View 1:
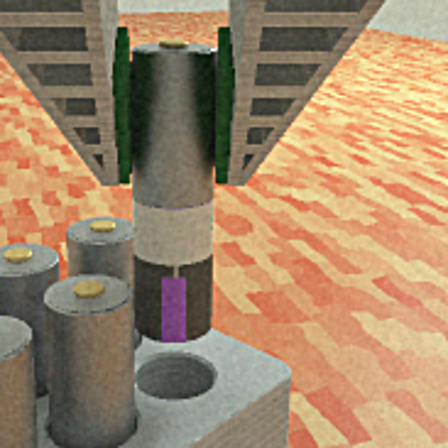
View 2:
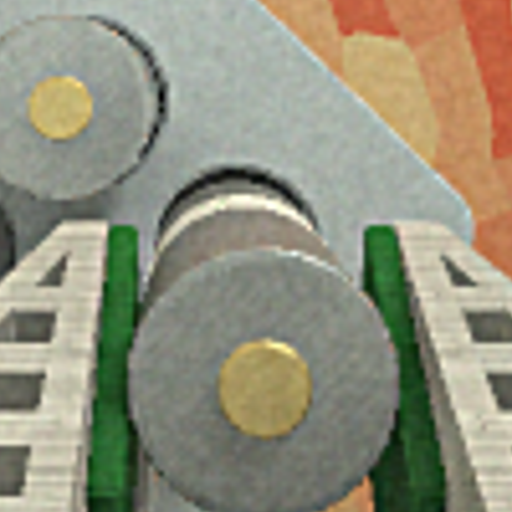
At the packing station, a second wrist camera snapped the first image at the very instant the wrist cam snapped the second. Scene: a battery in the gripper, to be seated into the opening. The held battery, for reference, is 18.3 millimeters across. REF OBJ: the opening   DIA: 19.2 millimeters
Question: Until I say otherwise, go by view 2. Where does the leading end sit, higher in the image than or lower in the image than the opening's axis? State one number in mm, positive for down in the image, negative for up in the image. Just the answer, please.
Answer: 0.0
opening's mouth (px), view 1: [174, 374]
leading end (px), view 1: [173, 324]
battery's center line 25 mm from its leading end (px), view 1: [173, 224]
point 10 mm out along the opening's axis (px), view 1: [174, 336]
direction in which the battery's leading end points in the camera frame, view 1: [0.00, 0.97, 0.25]
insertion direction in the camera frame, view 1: [0.00, 0.97, 0.25]
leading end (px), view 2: [235, 265]
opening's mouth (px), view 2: [235, 251]
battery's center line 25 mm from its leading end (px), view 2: [243, 299]
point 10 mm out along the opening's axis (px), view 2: [237, 261]
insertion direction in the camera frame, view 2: [0.00, 0.06, 1.00]
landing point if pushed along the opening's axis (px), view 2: [232, 251]
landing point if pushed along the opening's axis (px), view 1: [173, 374]
